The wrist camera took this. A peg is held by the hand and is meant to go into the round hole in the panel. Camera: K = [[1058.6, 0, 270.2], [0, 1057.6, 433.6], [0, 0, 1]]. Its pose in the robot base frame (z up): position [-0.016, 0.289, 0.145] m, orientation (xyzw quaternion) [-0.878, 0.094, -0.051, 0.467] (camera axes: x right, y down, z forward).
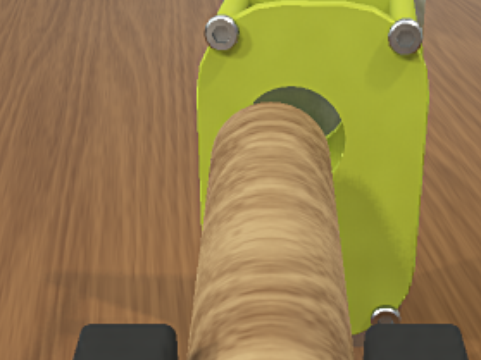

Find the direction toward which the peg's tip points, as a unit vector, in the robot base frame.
[0.21, 0.98, 0.04]
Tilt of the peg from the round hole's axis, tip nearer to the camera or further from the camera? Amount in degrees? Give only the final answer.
nearer, 1 degree
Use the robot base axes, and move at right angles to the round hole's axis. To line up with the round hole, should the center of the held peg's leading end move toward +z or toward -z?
-z
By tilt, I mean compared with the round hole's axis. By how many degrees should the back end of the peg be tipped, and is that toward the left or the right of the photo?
5°, toward the left.
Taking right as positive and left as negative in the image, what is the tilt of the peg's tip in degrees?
-5°
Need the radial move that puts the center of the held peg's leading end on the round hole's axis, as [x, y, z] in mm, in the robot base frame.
[2.1, -0.6, -4.9]
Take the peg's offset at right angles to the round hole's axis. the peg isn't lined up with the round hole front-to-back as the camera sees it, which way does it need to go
back, away from the camera
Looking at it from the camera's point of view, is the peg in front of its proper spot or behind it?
front
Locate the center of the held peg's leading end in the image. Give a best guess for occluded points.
(270, 158)
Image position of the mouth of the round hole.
(291, 140)
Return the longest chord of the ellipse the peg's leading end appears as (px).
107 px
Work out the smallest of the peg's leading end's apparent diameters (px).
102 px
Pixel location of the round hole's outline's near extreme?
(303, 87)
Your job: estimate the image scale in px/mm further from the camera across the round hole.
4.9
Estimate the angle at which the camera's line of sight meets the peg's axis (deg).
22 degrees
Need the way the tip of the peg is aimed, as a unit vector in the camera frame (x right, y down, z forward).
[0.00, -0.59, 0.81]
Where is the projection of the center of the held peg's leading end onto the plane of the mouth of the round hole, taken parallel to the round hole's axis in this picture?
(280, 116)
